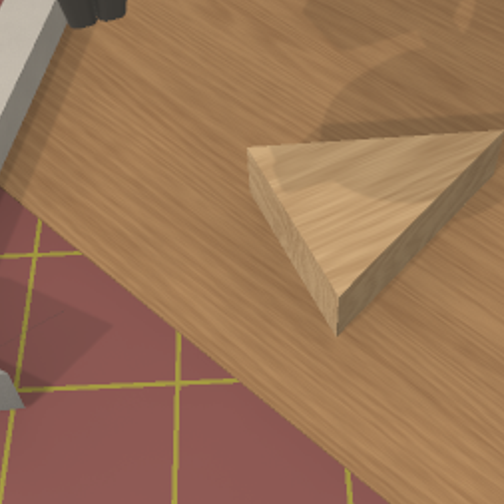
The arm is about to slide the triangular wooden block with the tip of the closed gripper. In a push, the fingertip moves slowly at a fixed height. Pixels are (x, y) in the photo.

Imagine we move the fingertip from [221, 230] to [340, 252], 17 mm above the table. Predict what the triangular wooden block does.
It slides, and turns counterclockwise by about 20° (seen from above).
